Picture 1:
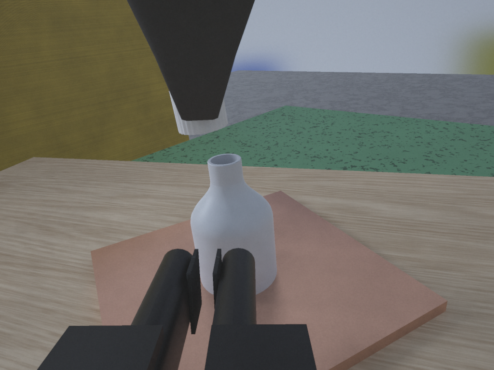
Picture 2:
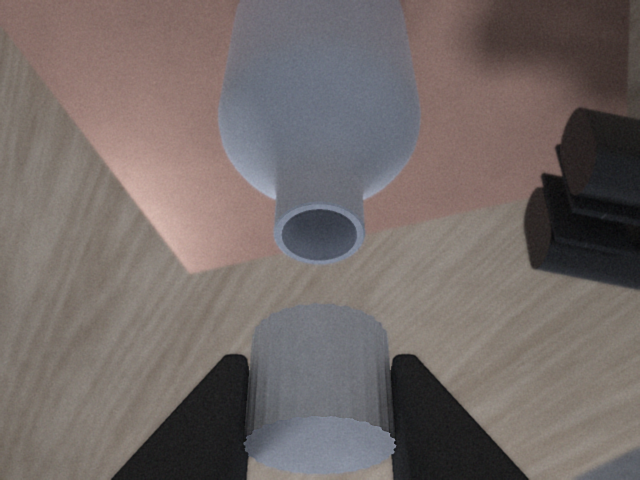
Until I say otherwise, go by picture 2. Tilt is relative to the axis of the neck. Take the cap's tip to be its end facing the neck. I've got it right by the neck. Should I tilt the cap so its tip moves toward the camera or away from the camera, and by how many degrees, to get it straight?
Tip away from the camera, 3°

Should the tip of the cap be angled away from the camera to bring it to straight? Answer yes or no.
yes

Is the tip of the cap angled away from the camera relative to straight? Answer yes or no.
no

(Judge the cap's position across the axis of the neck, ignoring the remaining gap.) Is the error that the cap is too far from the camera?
Yes

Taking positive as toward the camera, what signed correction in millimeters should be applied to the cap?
+7 mm
